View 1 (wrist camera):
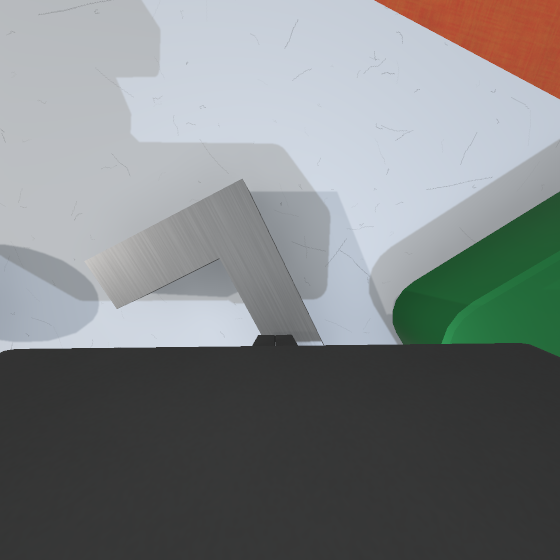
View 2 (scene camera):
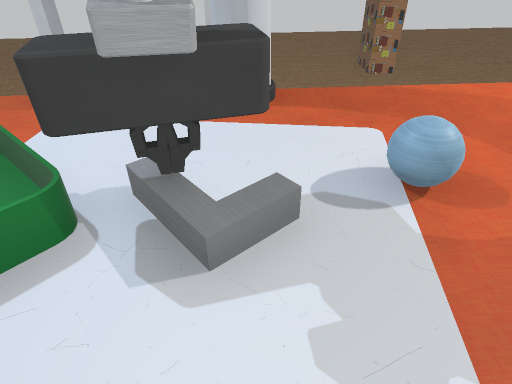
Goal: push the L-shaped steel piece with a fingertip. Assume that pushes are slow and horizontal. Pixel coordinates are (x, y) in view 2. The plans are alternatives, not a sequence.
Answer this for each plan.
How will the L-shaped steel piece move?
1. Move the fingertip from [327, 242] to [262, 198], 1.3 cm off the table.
It slides, and turns counterclockwise by about 20° (seen from above).
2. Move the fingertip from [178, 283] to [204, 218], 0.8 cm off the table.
It slides, and turns counterclockwise by about 20° (seen from above).
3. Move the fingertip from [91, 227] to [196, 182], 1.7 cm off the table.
It slides, and turns clockwise by about 45° (seen from above).
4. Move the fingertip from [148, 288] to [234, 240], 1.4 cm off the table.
It slides, and turns counterclockwise by about 25° (seen from above).
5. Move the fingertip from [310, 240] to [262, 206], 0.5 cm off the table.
It slides, and turns counterclockwise by about 20° (seen from above).
